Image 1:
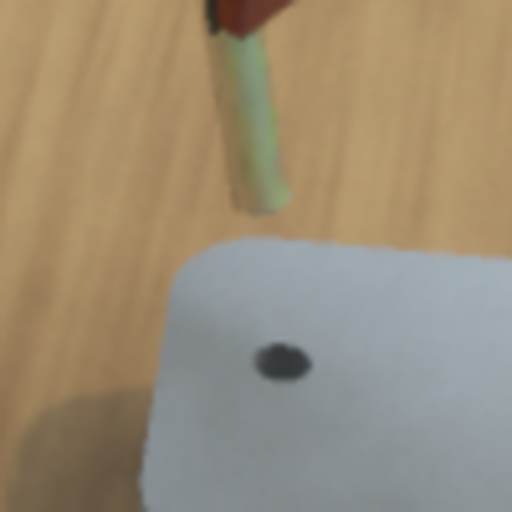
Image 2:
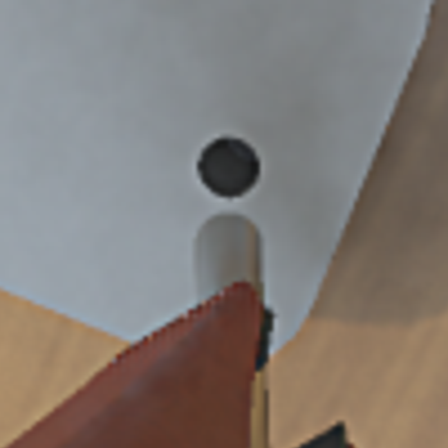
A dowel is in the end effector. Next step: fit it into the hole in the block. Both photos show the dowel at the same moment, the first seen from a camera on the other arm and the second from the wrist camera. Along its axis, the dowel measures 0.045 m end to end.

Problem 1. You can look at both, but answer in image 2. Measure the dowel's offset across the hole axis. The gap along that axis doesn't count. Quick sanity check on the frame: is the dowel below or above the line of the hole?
Below
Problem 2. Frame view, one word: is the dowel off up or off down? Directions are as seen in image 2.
down
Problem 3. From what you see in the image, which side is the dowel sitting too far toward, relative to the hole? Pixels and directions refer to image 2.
The right
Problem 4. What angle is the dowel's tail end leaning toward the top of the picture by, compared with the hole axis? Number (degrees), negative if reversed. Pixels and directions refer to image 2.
-16
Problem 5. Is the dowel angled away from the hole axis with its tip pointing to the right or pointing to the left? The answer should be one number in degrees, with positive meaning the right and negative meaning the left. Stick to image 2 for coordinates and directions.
-9
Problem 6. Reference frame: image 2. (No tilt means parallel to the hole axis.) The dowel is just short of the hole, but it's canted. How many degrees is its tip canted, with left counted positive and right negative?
+9°
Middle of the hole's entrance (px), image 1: [282, 362]
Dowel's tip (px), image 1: [262, 205]
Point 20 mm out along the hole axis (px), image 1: [300, 198]
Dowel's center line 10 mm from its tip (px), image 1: [245, 105]
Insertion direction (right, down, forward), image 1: [0.00, 0.67, 0.74]
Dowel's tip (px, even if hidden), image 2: [228, 238]
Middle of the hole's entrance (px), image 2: [228, 167]
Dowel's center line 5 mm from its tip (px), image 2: [228, 269]
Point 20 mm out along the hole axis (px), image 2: [190, 216]
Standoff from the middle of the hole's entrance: 18.0 mm
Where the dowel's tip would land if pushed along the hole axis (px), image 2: [259, 192]
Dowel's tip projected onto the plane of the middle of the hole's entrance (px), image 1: [247, 352]
